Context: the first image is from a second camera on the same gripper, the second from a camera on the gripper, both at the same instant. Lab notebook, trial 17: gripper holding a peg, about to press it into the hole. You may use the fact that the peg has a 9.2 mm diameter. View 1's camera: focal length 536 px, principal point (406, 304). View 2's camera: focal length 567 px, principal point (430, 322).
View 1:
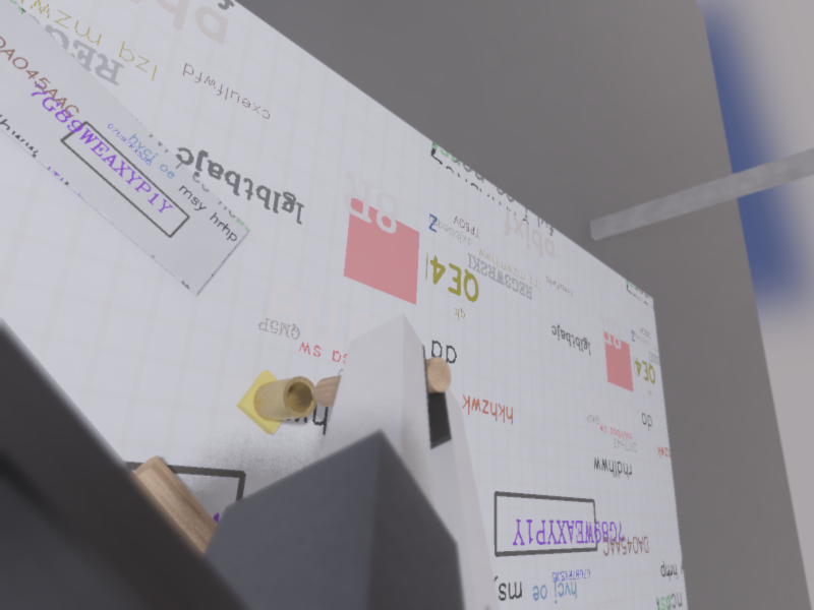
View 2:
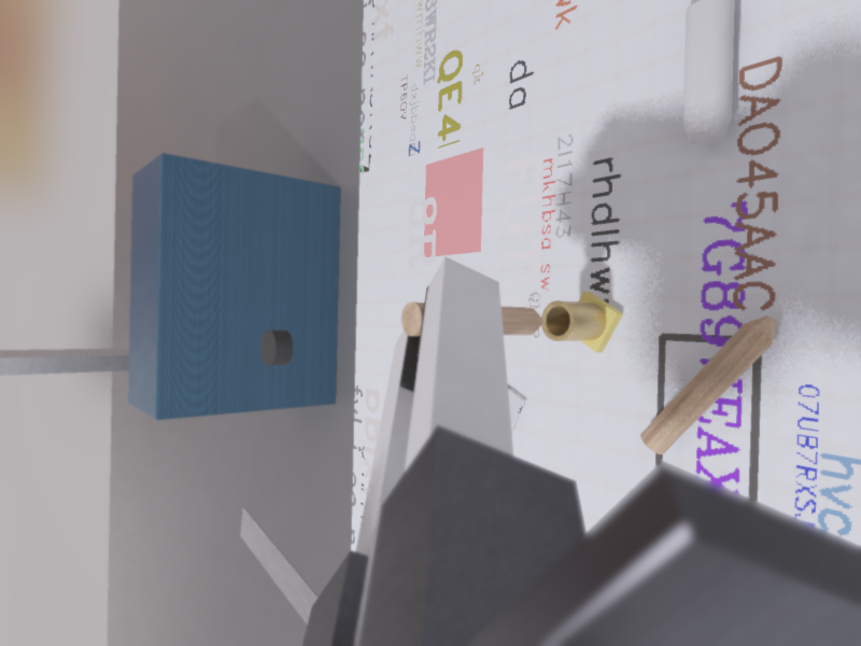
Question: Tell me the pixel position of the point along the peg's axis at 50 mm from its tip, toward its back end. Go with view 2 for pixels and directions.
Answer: (422, 319)

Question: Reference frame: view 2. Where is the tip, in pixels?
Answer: (539, 321)

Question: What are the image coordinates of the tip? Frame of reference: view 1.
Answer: (316, 393)

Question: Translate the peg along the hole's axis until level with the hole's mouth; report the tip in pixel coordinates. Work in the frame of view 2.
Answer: (556, 321)

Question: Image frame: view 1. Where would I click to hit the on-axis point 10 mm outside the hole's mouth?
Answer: (318, 394)

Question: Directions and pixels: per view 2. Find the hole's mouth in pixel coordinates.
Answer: (557, 320)

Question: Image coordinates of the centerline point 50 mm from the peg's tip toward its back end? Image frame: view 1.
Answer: (428, 376)

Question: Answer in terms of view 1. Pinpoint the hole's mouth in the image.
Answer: (300, 396)

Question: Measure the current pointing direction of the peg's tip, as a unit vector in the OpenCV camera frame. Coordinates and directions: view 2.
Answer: [0.77, 0.01, 0.64]

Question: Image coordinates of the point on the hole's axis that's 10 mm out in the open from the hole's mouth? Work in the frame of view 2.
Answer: (538, 320)

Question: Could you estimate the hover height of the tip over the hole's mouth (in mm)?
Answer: 9 mm

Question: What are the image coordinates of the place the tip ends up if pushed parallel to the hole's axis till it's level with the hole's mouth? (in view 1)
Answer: (299, 396)

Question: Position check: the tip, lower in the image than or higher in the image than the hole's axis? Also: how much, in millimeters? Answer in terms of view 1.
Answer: 0 mm

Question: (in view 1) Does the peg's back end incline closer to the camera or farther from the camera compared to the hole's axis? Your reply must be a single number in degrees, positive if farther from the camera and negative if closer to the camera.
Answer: 0.0

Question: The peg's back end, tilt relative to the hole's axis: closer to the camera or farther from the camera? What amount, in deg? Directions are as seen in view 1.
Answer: 0.0 degrees
